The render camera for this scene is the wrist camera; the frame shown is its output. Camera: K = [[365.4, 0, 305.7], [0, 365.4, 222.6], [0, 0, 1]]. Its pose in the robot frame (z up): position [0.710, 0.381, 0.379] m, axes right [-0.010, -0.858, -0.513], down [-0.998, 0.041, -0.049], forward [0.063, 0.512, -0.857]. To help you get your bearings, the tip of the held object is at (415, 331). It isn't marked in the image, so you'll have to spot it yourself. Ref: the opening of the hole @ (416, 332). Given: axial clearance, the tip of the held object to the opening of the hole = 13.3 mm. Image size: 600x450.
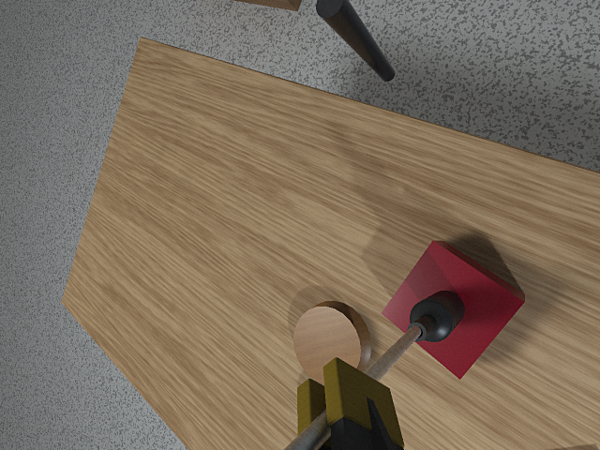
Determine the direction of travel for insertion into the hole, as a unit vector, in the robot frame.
[0.00, 0.00, -1.00]
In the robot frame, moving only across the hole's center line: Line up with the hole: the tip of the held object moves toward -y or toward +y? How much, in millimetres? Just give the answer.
+y, 2.9 mm
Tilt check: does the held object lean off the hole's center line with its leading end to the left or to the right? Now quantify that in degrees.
left, 1 degree
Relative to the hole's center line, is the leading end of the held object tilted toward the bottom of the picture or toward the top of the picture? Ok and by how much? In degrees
up, 2 degrees
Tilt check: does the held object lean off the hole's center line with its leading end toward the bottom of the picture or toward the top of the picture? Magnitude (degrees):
up, 2 degrees
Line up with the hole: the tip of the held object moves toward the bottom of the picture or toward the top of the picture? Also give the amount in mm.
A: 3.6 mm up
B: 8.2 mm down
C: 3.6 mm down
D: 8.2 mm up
C
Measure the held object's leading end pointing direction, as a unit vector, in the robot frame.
[0.03, 0.02, -1.00]
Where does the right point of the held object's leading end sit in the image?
(421, 331)
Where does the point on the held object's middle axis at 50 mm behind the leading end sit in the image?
(390, 357)
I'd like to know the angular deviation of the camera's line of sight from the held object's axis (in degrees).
19 degrees
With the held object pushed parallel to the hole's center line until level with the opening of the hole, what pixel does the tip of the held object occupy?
(421, 326)
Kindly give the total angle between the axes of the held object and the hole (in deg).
2 degrees
